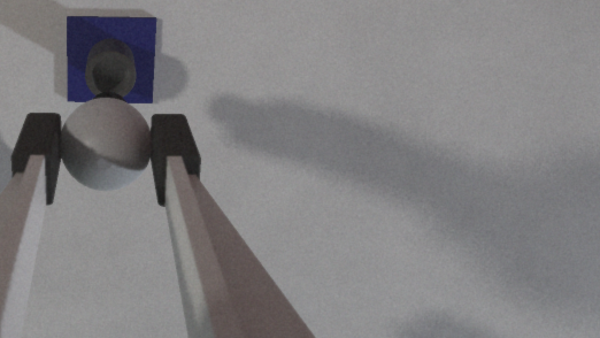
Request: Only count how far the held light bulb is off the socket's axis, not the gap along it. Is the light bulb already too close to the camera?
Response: No
